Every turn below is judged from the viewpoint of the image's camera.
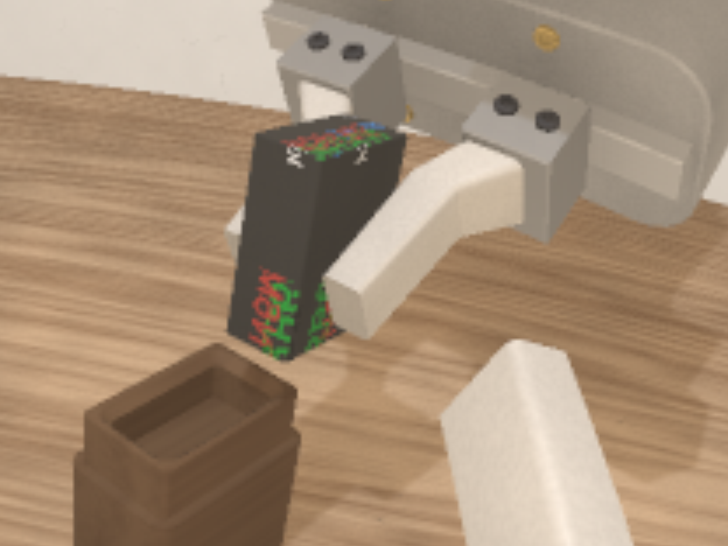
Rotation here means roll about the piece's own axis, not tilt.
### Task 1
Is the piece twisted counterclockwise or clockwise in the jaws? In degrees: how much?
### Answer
0°
